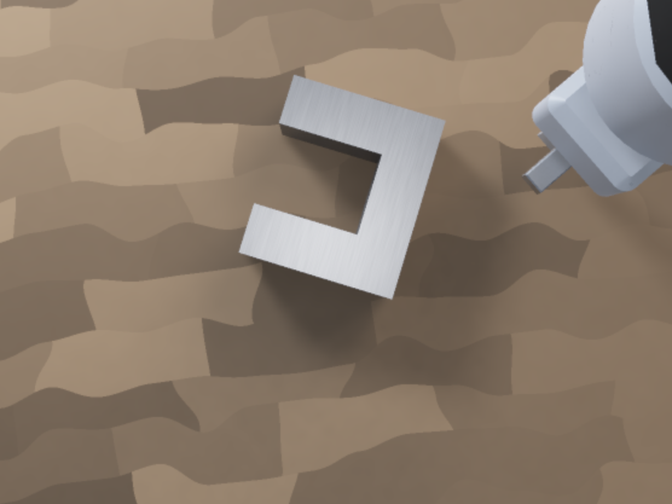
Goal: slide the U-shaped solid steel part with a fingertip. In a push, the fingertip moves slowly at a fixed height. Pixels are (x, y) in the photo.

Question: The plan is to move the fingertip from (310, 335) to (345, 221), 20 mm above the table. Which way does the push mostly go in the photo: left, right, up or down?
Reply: up

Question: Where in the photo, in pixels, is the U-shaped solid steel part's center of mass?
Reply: (352, 192)

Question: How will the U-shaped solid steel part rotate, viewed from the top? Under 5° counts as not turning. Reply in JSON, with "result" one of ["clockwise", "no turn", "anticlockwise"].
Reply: {"result": "no turn"}
